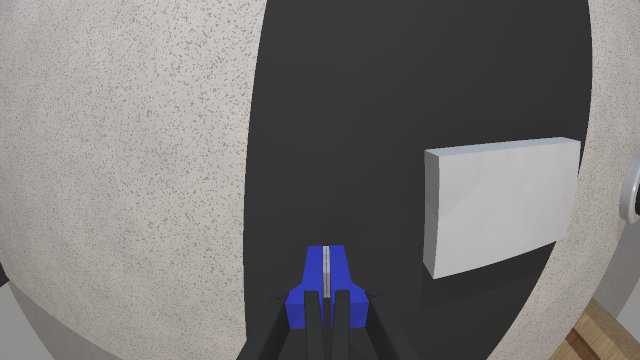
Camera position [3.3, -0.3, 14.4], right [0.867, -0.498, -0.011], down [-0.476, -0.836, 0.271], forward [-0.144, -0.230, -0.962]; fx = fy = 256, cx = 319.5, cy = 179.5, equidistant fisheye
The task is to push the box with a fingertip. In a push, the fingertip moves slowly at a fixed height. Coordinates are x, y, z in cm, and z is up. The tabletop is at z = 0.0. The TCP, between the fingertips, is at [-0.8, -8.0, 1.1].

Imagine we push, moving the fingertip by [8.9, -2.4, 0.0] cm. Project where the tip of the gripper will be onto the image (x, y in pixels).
[465, 220]

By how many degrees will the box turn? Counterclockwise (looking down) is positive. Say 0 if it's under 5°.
0
